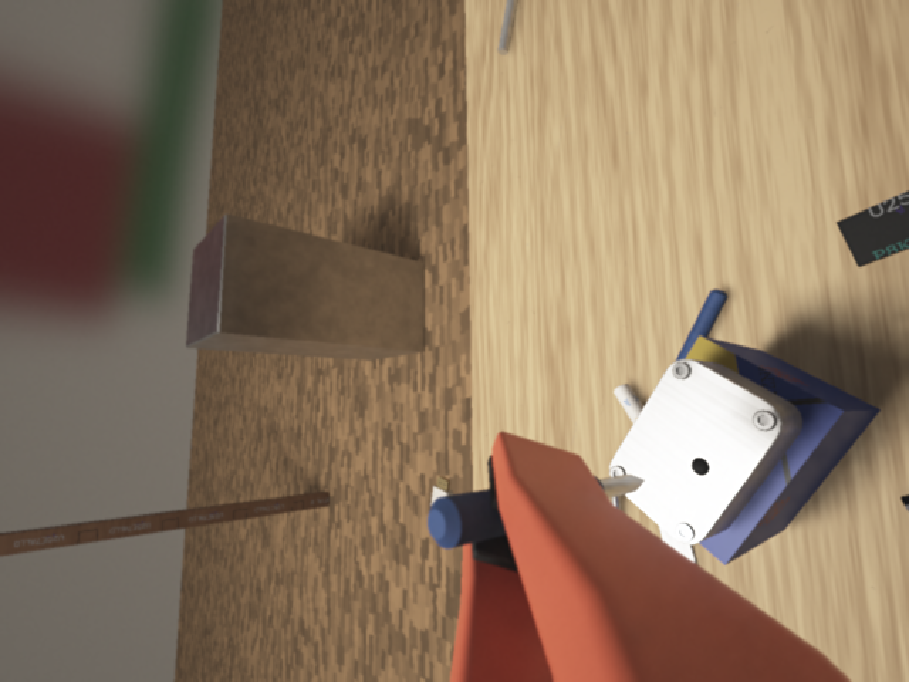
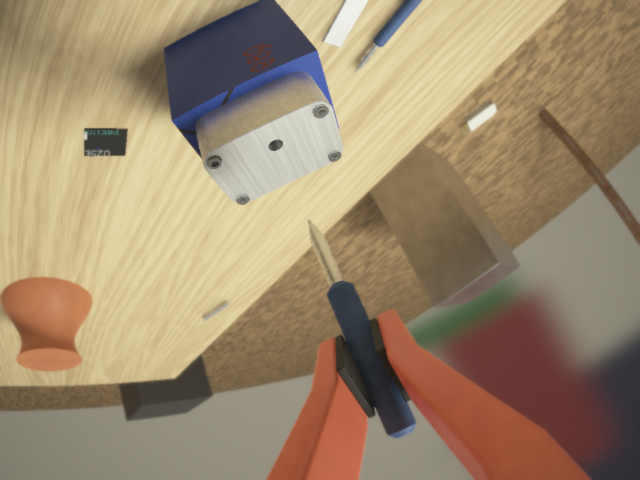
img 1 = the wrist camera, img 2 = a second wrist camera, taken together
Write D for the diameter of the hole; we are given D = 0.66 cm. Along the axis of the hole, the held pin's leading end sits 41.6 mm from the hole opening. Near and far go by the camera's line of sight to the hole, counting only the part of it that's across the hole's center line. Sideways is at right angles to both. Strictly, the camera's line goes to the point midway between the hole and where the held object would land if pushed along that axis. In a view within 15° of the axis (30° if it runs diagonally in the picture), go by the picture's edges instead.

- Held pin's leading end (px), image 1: (644,480)
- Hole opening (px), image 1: (700,466)
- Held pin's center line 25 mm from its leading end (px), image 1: (597,490)
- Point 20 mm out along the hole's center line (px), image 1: (675,471)
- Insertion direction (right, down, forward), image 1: [0.75, 0.09, 0.65]
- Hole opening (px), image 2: (275,145)
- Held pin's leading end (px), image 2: (308,220)
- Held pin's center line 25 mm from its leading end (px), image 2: (335,279)
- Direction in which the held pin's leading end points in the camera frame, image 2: [-0.36, -0.81, 0.47]
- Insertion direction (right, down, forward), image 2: [-0.36, -0.81, 0.47]
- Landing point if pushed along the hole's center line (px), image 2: (275,144)
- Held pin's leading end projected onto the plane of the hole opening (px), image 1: (702,467)
